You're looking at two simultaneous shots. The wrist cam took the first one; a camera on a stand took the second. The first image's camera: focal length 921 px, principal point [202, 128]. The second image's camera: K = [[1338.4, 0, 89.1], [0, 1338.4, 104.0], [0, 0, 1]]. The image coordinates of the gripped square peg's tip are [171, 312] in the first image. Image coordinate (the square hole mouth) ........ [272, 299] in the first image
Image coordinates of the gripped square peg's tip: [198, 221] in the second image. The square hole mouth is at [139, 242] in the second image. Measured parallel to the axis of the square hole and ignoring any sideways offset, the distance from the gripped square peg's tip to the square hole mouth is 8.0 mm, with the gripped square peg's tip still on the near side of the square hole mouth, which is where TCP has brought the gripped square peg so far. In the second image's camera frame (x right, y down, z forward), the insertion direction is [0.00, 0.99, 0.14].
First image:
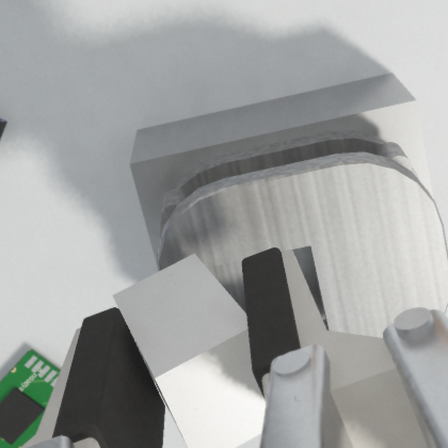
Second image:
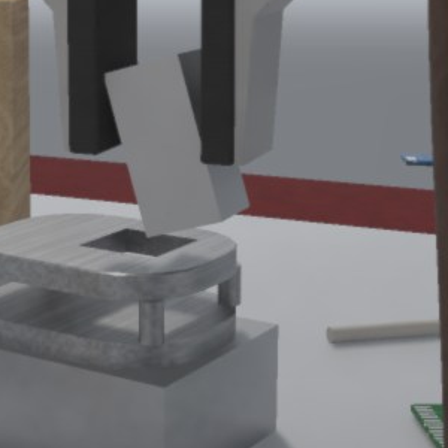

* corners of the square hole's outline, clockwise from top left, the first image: [213, 266], [310, 245], [329, 332], [234, 352]
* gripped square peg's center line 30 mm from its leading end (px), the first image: [220, 387]
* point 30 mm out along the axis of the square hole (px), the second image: [139, 101]
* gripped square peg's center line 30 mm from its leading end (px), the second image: [160, 76]
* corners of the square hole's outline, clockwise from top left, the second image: [78, 245], [126, 228], [199, 239], [153, 258]
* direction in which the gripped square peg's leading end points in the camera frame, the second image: [0.26, 0.97, 0.00]
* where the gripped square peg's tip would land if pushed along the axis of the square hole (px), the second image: [198, 261]
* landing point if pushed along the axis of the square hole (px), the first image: [172, 291]
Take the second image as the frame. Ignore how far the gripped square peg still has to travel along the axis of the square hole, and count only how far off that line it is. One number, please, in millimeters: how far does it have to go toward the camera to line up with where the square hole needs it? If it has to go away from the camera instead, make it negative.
-14 mm
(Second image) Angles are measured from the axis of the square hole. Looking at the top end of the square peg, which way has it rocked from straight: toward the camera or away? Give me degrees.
Away from the camera, 7.1°
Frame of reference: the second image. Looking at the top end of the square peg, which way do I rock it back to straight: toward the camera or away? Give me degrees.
Toward the camera, 7.1°
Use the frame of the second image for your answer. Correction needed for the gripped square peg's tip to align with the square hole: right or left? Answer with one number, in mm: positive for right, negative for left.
-12
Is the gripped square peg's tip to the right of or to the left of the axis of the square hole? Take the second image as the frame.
right
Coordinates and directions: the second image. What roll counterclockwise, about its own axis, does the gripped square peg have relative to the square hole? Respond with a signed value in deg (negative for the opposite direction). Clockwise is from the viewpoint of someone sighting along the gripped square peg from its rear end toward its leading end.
9.1
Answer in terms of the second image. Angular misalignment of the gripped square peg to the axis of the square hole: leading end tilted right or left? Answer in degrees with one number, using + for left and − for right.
-15.2
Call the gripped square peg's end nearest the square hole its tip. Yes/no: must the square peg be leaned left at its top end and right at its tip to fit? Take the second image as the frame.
no
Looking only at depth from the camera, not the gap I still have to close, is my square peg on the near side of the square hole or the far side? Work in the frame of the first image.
It's on the near side.
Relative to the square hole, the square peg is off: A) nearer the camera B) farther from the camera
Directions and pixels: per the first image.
A
